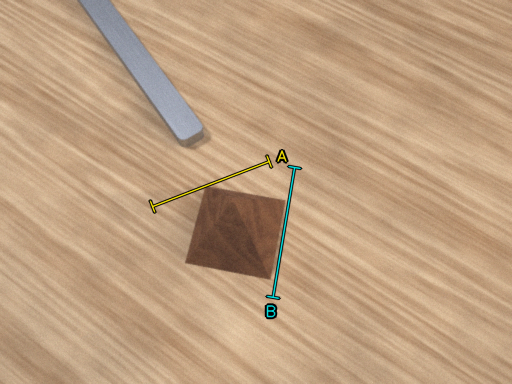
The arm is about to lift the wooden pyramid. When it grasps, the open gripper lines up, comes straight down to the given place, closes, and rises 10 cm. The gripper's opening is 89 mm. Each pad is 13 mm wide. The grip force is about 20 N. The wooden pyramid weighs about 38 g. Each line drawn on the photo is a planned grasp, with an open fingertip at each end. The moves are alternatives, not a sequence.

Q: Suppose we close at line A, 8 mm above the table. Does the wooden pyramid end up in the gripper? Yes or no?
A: No

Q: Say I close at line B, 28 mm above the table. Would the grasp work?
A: No

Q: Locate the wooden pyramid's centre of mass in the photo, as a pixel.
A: (235, 223)
